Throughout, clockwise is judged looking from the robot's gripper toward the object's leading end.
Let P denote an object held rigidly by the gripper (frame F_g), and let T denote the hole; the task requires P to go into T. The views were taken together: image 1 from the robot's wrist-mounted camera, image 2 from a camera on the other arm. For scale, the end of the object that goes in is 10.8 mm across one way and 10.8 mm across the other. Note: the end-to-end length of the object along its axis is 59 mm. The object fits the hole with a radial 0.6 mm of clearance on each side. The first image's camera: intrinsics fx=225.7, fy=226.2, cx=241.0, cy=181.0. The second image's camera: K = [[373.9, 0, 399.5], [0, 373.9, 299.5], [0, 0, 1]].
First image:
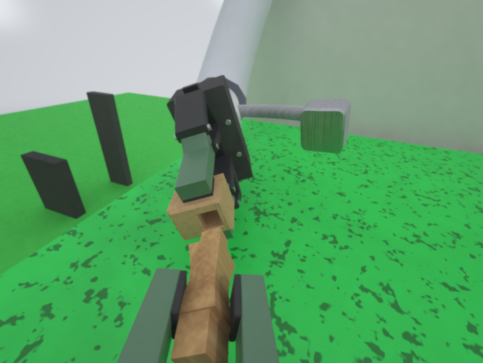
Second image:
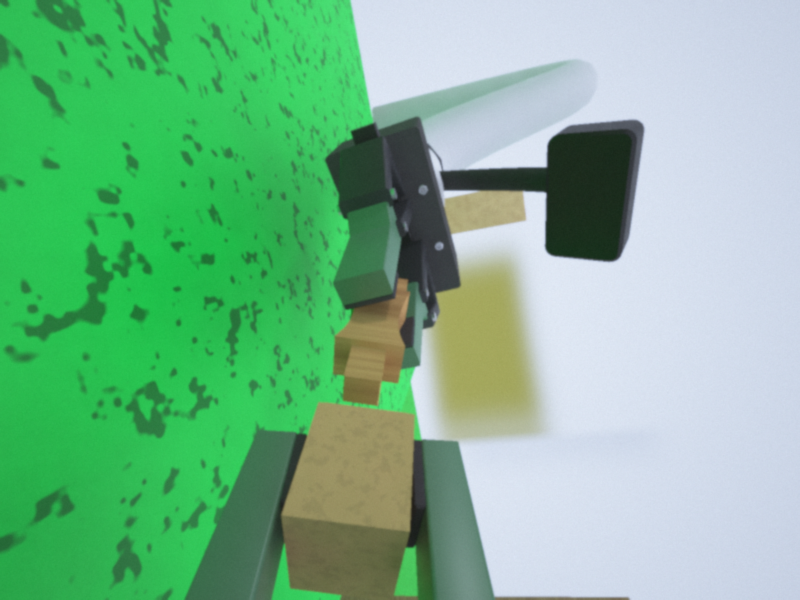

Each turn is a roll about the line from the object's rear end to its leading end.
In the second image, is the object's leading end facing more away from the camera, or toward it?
toward
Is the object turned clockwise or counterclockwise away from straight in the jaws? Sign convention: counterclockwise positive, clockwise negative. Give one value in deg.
25
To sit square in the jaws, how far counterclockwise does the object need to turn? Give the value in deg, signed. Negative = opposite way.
-25
